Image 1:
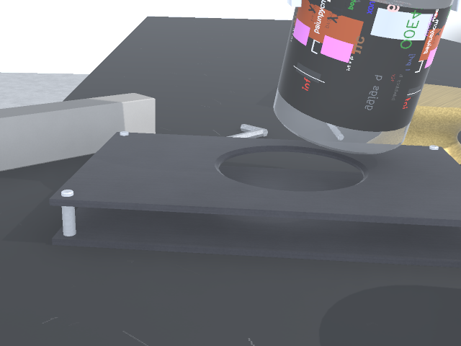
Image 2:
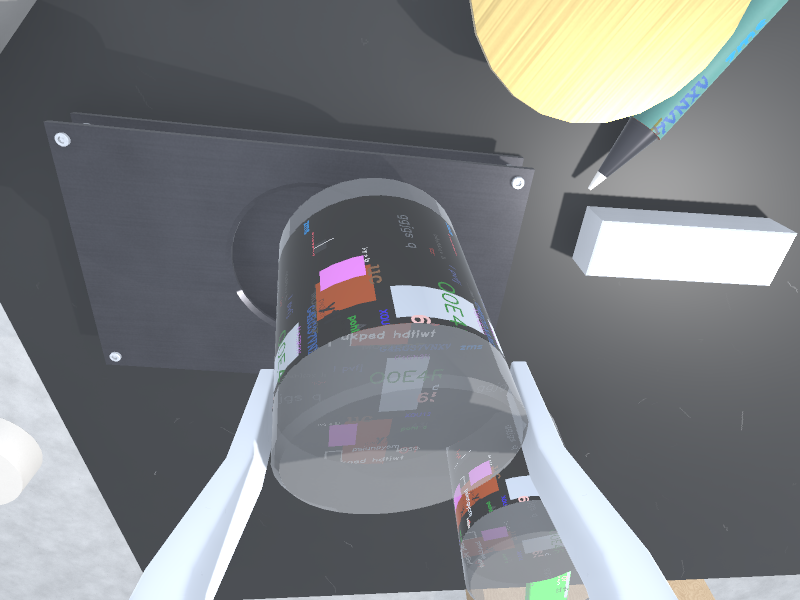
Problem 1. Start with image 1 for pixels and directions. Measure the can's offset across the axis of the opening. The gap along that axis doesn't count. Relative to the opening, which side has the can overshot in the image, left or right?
Right
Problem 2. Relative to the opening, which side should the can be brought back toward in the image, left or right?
Left
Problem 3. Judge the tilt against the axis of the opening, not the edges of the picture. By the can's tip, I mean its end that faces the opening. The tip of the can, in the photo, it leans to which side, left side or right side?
left
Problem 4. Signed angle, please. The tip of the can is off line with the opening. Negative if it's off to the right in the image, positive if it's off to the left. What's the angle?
10°
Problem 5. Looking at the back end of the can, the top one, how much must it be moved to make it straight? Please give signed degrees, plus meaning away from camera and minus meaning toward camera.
+12°
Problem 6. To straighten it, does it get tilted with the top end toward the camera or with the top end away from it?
Top away
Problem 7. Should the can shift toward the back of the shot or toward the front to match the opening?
Toward the front
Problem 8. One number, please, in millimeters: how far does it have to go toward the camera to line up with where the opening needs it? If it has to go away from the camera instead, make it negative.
+19.1 mm
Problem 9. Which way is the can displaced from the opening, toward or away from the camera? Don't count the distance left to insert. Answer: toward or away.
away
